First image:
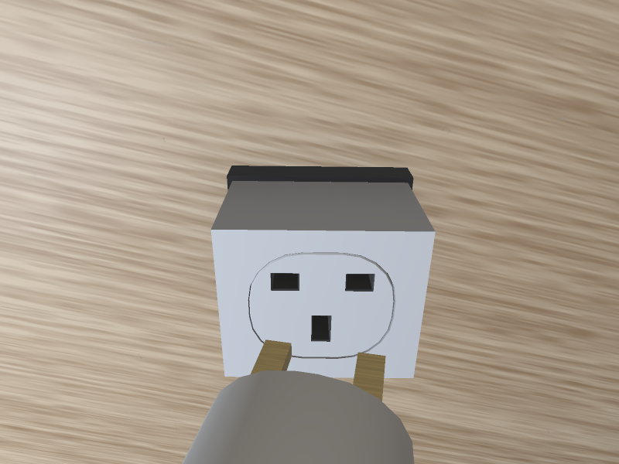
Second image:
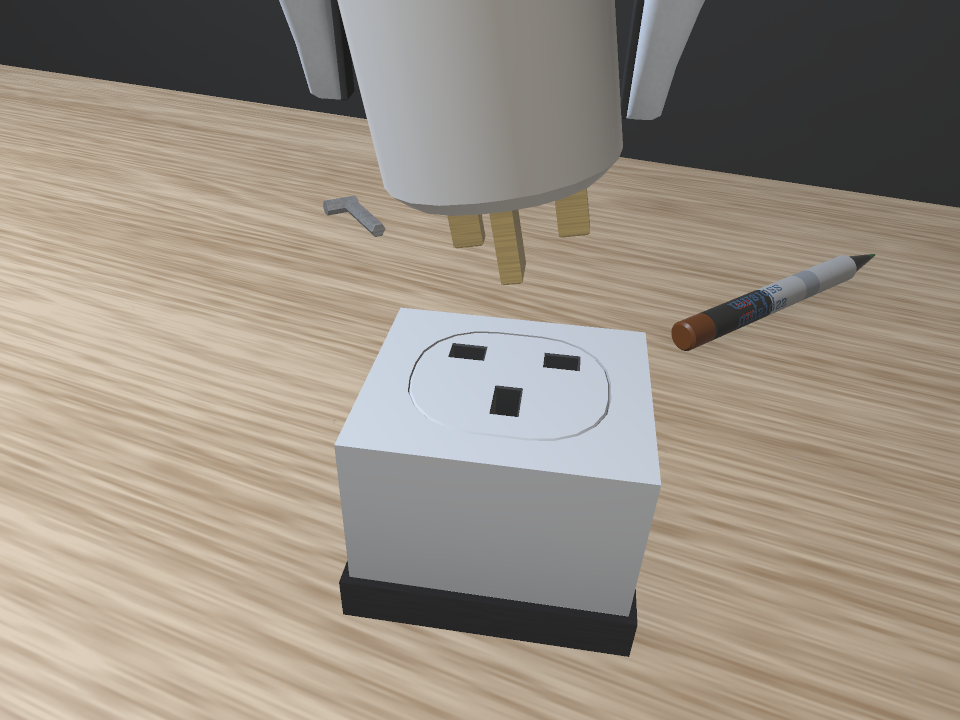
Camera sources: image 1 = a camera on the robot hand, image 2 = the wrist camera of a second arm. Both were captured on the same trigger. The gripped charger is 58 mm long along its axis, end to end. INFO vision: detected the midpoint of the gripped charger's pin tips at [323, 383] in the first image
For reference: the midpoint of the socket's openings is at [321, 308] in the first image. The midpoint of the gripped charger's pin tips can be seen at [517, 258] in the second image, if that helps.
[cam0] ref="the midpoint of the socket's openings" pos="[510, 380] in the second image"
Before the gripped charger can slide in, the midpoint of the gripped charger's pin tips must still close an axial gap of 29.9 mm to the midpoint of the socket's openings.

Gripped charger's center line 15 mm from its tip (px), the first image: [312, 433]
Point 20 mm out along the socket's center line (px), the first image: [323, 353]
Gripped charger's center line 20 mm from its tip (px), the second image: [502, 158]
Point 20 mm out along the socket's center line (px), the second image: [515, 301]
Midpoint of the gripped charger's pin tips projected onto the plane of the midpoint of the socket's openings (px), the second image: [509, 381]
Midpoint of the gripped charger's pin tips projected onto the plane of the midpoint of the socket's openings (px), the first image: [321, 310]

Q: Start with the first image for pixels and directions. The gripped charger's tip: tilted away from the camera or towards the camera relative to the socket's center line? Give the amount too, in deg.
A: 1° away

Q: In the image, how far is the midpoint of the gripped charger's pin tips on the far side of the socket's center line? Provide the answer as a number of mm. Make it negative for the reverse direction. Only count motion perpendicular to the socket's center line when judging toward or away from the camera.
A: 0

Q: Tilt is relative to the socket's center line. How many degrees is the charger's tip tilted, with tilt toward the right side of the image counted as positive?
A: 12°

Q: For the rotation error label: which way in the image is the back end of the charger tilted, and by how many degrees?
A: Left, 12°
